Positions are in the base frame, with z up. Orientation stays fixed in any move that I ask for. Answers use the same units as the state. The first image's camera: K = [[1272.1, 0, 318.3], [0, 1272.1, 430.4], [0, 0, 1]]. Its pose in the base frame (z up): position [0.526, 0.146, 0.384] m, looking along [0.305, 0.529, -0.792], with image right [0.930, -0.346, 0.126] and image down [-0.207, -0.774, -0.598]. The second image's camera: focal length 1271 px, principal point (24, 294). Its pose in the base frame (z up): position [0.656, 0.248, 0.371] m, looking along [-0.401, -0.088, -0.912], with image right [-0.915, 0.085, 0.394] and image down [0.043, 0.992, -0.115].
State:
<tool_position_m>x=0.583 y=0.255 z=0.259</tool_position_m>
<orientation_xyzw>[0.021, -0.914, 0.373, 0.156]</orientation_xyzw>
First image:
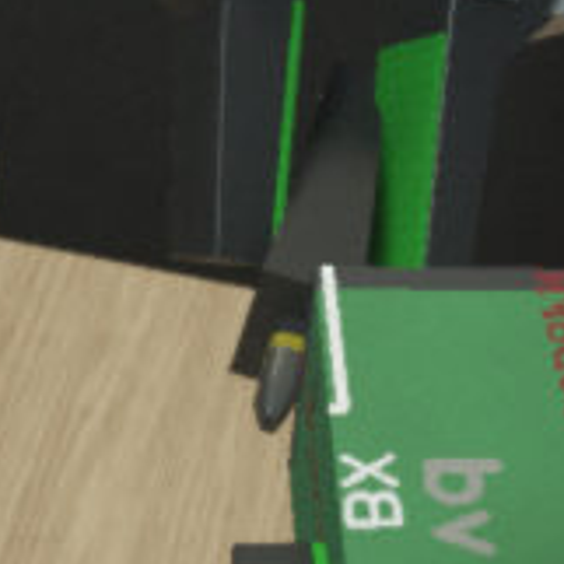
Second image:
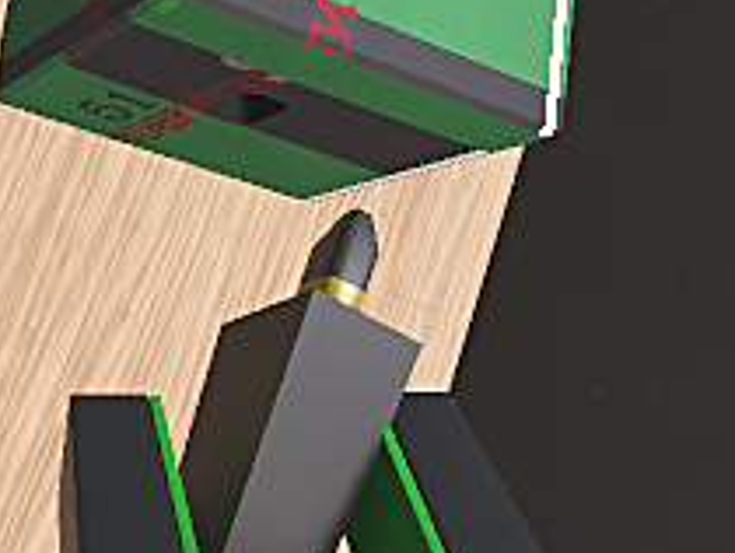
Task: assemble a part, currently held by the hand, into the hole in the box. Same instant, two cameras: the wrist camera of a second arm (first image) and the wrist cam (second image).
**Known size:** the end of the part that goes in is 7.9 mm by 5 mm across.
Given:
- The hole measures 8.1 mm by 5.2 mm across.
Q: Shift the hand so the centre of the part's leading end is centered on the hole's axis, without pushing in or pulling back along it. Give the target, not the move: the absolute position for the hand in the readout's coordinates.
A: x=0.606 y=0.248 z=0.273
